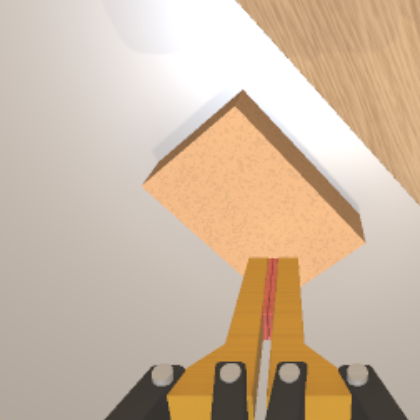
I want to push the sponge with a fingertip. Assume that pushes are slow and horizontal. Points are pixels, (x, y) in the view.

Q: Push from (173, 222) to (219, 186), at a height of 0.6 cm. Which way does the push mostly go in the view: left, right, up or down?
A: right

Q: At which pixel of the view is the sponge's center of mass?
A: (259, 201)

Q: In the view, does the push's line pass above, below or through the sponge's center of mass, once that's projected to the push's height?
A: Above it

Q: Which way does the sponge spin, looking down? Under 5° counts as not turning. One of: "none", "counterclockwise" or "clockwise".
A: clockwise
